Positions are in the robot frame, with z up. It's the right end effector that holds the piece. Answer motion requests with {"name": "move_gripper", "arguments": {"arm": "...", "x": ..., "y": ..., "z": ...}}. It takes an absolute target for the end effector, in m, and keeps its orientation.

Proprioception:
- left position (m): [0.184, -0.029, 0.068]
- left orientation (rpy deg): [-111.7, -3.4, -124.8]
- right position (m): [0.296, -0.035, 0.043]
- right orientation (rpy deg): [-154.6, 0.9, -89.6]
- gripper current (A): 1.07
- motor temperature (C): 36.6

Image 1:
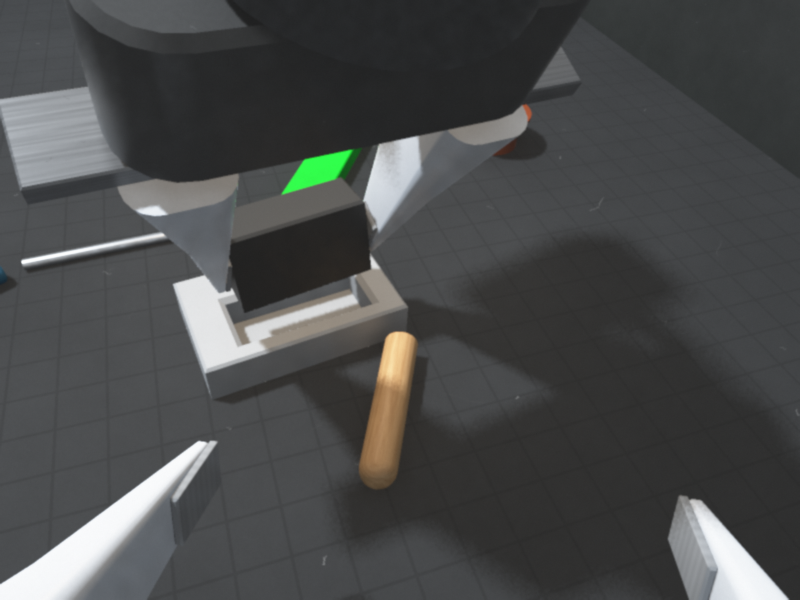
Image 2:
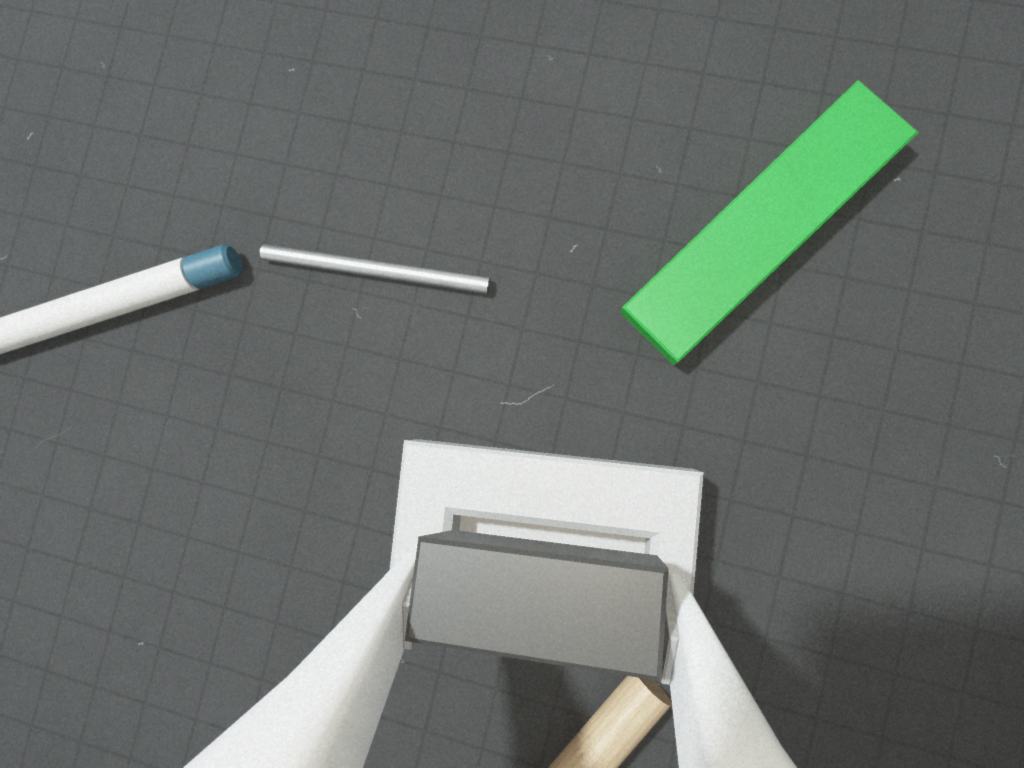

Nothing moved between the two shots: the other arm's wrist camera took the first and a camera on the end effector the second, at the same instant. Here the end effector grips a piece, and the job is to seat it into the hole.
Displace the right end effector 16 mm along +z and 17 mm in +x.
{"name": "move_gripper", "arguments": {"arm": "right", "x": 0.313, "y": -0.035, "z": 0.059}}
